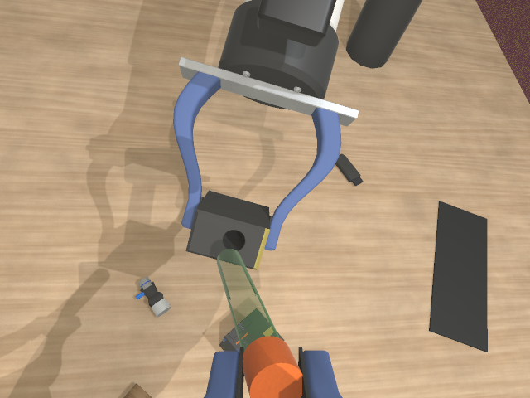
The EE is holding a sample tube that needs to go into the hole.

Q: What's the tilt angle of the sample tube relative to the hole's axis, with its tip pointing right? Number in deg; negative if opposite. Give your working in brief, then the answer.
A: Tip at (228, 259)
50 mm back along its center line: (244, 302)
If it were straight, that would be at (217, 308)
The difference has a component of 25.5 px right
At about 2.57 px/mm, that's 25.5 / 2.57 = 9.9 mm
Its rear end leans asin(9.9 / 50) = 11° that way, so its tip points left
So: -11

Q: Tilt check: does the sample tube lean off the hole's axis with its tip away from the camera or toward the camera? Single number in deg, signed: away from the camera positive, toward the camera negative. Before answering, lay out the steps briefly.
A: Tip at (228, 259)
50 mm back along its center line: (244, 302)
If it were straight, that would be at (217, 308)
The difference has a component of 10.0 px toward the camera
At about 2.34 px/mm, that's 10.0 / 2.34 = 4.3 mm
Its rear end leans asin(4.3 / 50) = 5° that way, so its tip points away from the camera
So: 5
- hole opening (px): (233, 240)
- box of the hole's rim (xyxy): [222, 230, 244, 251]
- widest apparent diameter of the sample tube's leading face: 22 px
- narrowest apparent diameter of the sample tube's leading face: 20 px
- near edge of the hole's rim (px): (236, 230)
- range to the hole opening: 23.6 cm
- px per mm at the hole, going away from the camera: 1.6
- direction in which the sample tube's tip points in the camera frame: [-0.21, -0.19, 0.96]
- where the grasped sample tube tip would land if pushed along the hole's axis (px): (233, 238)
